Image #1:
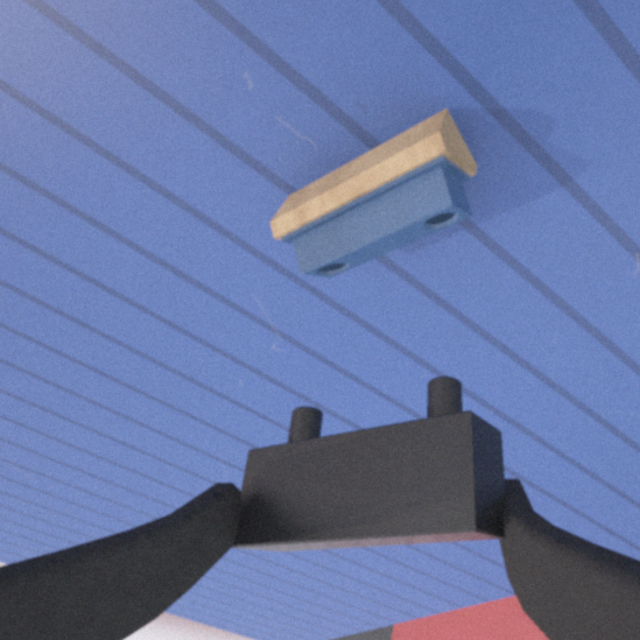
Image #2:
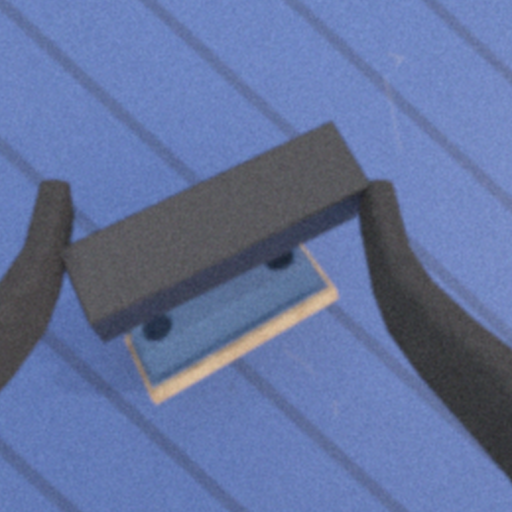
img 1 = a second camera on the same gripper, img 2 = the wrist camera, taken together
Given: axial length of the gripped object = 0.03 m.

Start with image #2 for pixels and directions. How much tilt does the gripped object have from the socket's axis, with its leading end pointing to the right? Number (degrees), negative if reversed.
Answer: -5.5
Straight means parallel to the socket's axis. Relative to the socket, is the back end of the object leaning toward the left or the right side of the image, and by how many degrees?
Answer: Toward the right side, 5.5 degrees
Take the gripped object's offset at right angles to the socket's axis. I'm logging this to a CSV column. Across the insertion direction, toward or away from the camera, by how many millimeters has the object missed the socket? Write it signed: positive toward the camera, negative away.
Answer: 22.3
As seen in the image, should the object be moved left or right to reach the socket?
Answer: Left
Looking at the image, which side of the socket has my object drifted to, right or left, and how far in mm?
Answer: Right, 2.8 mm
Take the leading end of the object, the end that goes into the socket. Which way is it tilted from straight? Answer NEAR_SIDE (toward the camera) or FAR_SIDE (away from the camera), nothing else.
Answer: FAR_SIDE
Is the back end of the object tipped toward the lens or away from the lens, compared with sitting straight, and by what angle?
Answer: Toward the lens, 25.7°
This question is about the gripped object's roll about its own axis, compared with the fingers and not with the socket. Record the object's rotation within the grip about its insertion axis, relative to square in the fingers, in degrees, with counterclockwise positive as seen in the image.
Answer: +26.7°
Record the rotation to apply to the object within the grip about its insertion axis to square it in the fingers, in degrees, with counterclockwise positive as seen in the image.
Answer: -26.7°
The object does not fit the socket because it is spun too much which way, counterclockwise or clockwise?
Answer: clockwise
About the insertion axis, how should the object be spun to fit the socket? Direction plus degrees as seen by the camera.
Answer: CCW 1.7°
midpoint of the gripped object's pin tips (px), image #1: (371, 397)
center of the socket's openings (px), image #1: (383, 246)
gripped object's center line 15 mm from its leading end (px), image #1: (366, 465)
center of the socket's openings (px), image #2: (217, 290)
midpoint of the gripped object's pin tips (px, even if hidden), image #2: (216, 259)
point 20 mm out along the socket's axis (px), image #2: (197, 245)
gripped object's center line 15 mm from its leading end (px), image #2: (217, 239)
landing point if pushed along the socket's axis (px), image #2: (257, 353)
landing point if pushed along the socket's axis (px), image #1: (330, 233)
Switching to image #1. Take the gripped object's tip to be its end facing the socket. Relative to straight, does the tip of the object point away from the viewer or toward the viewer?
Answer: away
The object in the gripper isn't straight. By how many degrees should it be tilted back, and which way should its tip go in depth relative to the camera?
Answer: 21.1°, tip toward the camera
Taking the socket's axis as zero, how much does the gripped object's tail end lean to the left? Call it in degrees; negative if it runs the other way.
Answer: 16.0
